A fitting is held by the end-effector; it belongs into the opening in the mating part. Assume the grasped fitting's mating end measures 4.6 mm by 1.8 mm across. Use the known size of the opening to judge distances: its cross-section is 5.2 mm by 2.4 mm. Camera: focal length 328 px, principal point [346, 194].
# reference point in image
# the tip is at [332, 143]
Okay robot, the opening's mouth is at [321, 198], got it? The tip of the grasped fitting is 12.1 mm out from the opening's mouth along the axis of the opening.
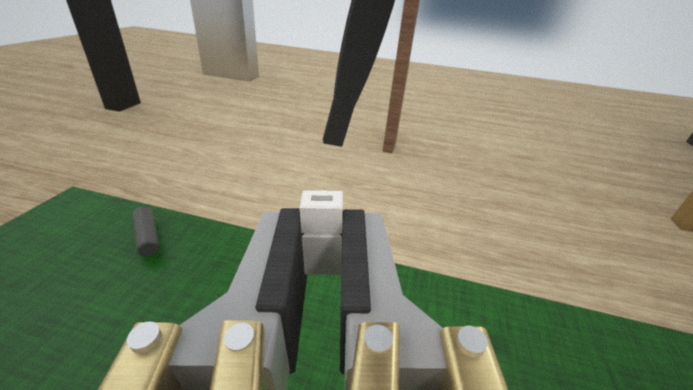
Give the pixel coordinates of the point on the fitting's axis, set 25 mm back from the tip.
[365, 26]

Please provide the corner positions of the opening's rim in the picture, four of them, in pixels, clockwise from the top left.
[311, 195], [333, 195], [332, 201], [310, 200]

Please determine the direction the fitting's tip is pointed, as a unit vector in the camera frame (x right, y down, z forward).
[-0.27, 0.78, 0.56]

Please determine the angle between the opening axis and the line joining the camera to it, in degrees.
54.7°

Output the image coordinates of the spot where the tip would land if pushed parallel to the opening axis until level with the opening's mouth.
[332, 187]

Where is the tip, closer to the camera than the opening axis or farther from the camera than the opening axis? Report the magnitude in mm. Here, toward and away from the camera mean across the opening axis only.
Farther, 5 mm

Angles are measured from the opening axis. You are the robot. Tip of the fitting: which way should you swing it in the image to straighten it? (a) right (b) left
a

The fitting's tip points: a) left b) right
a

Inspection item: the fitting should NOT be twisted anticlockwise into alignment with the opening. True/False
True

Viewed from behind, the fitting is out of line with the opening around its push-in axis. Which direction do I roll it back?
Clockwise
